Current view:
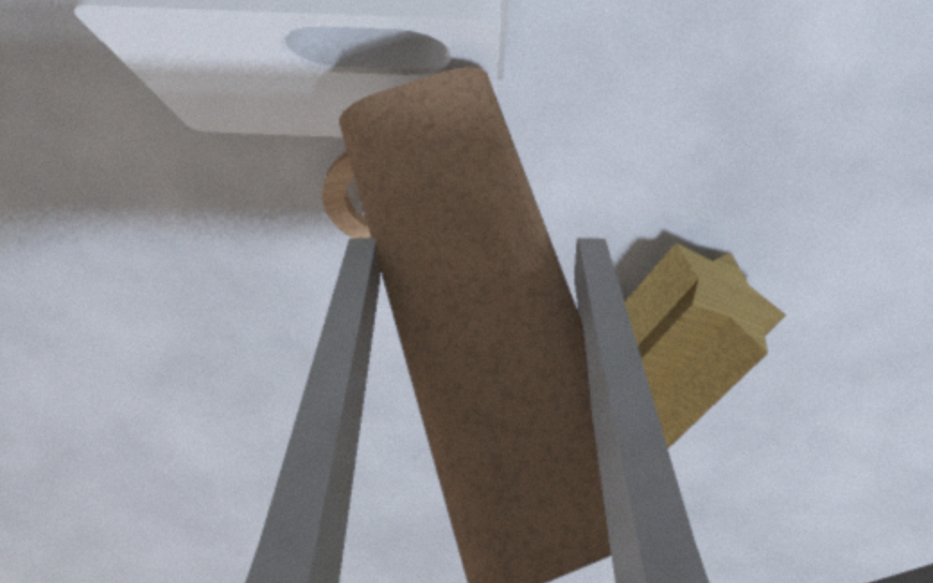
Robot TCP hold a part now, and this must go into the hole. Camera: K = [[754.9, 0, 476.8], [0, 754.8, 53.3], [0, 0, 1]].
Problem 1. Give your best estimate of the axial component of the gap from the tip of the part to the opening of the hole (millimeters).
8 mm

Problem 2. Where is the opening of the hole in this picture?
(366, 52)

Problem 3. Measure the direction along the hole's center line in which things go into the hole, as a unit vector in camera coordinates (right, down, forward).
[0.04, -0.90, 0.43]

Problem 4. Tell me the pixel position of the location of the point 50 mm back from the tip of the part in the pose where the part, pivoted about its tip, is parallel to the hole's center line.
(395, 345)

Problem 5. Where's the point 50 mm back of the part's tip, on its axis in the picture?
(491, 330)

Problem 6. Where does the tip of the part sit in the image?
(415, 100)

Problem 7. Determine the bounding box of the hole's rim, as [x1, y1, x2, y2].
[285, 28, 445, 73]

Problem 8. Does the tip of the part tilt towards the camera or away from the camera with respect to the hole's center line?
away

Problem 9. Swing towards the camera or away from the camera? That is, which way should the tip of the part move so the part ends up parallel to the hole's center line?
towards

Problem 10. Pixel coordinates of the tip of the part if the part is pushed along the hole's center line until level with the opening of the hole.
(417, 67)

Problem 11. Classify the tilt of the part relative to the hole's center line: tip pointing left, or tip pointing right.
left

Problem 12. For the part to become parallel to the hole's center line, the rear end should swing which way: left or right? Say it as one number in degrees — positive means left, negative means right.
21

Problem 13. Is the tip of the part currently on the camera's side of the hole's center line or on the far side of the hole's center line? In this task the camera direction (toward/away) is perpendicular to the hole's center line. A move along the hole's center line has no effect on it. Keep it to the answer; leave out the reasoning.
far side

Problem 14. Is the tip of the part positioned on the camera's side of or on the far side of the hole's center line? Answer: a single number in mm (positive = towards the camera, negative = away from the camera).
-6

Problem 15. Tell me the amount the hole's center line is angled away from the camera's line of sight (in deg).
65°

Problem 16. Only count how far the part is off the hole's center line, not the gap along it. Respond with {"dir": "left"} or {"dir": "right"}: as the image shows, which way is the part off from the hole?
{"dir": "right"}
